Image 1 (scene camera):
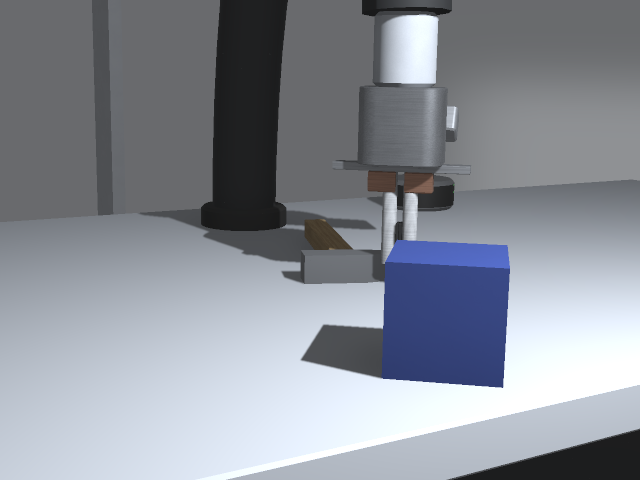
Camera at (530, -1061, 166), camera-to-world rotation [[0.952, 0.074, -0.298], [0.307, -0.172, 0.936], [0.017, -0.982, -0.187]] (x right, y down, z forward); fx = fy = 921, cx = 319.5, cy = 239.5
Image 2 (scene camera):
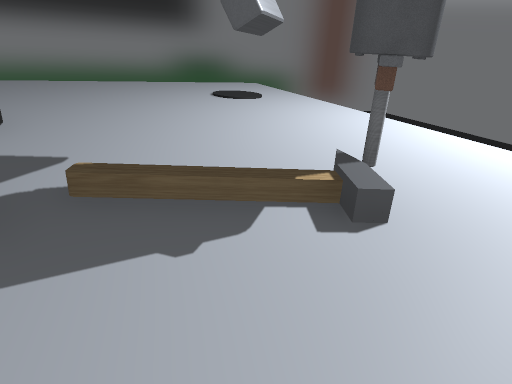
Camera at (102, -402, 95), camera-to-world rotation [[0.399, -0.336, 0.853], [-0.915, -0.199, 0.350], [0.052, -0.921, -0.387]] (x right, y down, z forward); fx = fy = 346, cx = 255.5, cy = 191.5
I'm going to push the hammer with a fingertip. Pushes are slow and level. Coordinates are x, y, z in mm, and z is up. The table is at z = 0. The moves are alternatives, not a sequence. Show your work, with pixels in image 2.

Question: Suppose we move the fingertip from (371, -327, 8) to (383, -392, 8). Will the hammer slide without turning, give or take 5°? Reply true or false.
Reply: Center of mass: (337, 184)
Path: (297, 162) to (379, 171)
Looking along the push, its line passes 49 mm left of the center of mass.
Pushing on the left turns it clockwise.
Answer: false

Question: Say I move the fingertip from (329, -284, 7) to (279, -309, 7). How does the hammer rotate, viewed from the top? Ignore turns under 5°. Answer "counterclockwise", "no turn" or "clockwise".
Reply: Center of mass: (337, 184)
Path: (228, 167) to (226, 196)
Looking along the push, its line passes 75 mm right of the center of mass.
Pushing on the right turns it counterclockwise.
Answer: counterclockwise
